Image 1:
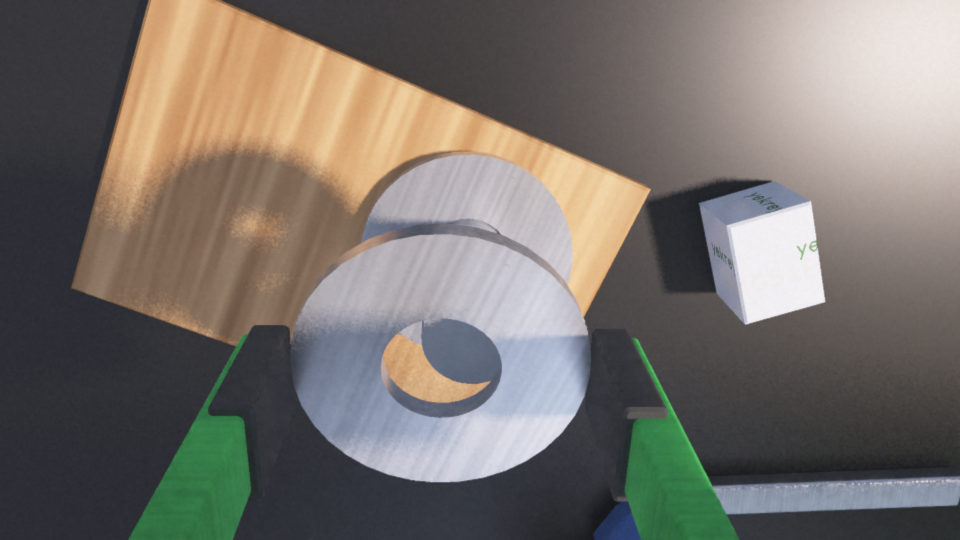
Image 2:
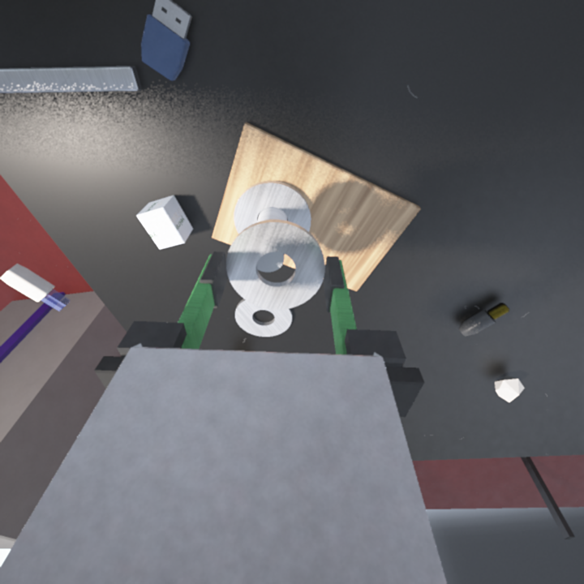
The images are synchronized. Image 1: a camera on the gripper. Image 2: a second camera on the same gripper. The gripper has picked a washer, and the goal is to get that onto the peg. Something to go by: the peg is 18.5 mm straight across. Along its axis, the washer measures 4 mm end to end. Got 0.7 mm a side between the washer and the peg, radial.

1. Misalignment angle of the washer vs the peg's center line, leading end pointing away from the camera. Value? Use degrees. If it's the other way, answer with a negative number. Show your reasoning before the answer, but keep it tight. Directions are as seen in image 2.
If it were straight, the washer would be seen about 36° from end-on
It's seen about 28° from end-on
Its back end leans 36 - 28 = 8° towards the camera, so its leading end points away from the camera
So: 8

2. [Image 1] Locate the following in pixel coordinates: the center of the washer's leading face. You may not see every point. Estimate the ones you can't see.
(442, 355)

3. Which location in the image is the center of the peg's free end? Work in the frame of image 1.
(473, 338)

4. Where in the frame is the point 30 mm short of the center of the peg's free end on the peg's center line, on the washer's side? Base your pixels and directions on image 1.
(480, 431)

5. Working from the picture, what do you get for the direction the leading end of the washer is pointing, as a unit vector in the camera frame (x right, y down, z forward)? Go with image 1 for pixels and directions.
[-0.03, -0.47, 0.88]

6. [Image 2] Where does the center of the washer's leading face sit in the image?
(276, 266)

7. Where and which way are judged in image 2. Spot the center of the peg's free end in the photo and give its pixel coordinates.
(266, 258)

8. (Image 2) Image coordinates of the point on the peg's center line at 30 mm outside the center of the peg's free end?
(260, 295)

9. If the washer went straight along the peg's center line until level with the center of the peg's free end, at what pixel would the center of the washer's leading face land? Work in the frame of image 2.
(277, 258)

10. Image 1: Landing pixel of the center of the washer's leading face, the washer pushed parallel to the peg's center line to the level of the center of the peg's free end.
(442, 337)

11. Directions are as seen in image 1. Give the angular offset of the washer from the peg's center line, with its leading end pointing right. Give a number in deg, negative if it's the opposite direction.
1

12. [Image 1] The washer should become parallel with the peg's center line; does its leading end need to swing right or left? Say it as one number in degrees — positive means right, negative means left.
-1
